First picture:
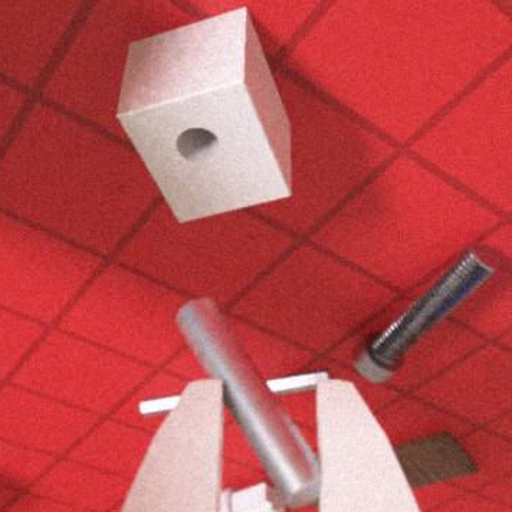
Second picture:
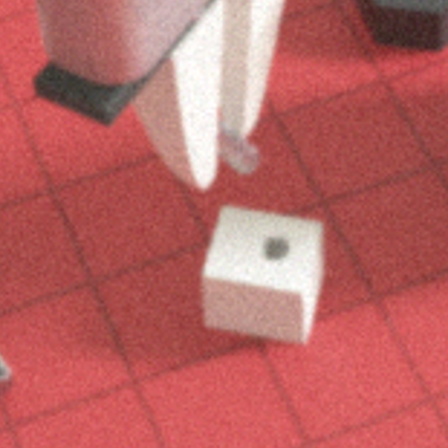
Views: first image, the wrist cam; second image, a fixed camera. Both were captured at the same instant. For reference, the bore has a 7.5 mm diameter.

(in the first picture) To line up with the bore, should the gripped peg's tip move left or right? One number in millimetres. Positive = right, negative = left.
-1.5

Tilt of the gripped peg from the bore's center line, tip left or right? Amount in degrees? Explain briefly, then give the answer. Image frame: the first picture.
Tip at (195, 312)
30 mm back along its center line: (293, 467)
If it were straight, that would be at (181, 491)
The difference has a component of 109.8 px right
At about 7.53 px/mm, that's 109.8 / 7.53 = 14.6 mm
Its tail end leans asin(14.6 / 30) = 29° that way, so its tip points left
So: Left, 29°

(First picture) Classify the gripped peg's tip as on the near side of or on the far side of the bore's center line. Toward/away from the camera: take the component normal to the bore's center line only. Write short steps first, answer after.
The first picture: tip at (195, 312), bore at (198, 145)
The second picture: tip at (246, 159), bore at (275, 248)
Let g be the gap along the axis, d the offset away from the first picture's camera, and s the offset to the right in the first picture
s ≈ 1.5 mm
In the first picture it looks 24.7 mm out along the axis: 0.64 g + 0.77 d - 0.01 s = 24.7
In the second picture it looks -6.2 mm across the axis (right is positive): -0.77 d - 0.64 s = -6.2
Solving: g = 30.4 mm, d = 6.8 mm
So: Far side
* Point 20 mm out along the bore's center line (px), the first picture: (191, 230)
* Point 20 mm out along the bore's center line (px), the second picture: (273, 197)
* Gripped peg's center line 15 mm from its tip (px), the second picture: (227, 144)
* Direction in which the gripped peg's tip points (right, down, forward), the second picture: [0.33, 0.41, 0.85]
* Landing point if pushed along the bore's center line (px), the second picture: (250, 239)
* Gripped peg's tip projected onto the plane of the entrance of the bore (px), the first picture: (204, 177)

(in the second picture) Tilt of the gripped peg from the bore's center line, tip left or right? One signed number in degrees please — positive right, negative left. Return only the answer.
17

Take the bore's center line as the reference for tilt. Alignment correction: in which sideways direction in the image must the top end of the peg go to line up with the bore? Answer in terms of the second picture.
Right
